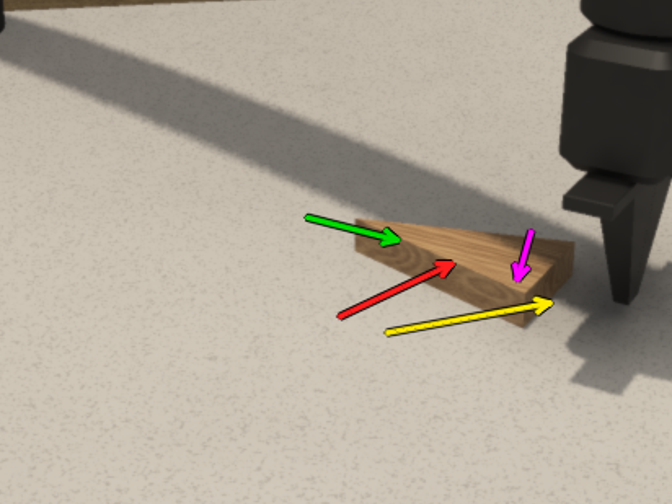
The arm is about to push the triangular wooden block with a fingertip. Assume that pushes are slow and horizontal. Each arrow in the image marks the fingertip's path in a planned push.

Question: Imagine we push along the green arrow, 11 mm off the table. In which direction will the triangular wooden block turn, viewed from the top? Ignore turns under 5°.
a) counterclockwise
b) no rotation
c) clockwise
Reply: b
